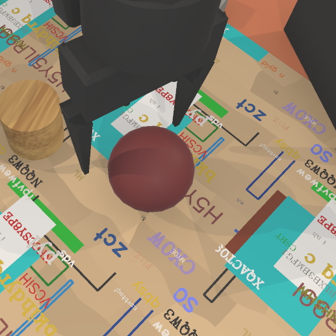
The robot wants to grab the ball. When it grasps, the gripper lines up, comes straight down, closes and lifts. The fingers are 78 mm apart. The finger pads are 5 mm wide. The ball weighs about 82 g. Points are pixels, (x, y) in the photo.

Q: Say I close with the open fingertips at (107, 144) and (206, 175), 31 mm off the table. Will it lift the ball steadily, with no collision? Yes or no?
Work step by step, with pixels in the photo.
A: Way in: clear.
The fingers overlap it by 31 mm from their tips.
Width at the pads: 61 mm
Once gripped, the pads press on it about 10° from head-on.
Weight: about 82 g
Center of mass: (150, 169), 9 mm horizontally from the middle of where it's gripped
The pads can hold that.
Answer: Yes
